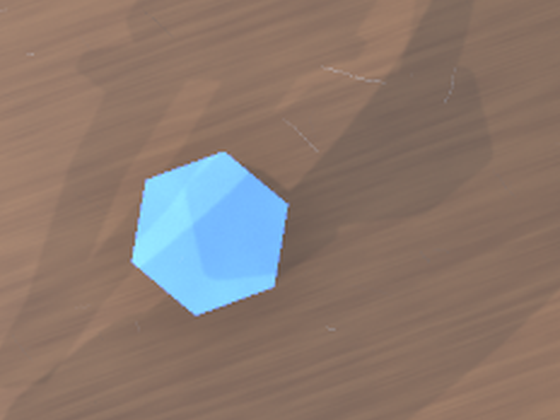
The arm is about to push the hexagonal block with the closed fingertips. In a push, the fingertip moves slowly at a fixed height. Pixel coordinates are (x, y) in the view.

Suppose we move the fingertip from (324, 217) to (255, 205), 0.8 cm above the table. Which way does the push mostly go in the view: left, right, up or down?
left

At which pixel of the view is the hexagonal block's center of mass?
(208, 233)

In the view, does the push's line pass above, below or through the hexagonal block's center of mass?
Above it

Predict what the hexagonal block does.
It slides, and turns counterclockwise by about 20° (seen from above).
